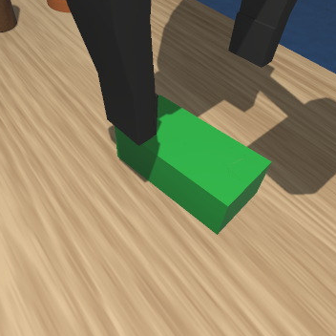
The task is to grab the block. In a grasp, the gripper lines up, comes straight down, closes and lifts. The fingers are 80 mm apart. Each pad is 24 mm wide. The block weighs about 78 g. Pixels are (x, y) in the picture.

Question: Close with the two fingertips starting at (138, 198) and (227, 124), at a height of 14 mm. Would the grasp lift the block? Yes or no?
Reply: Yes
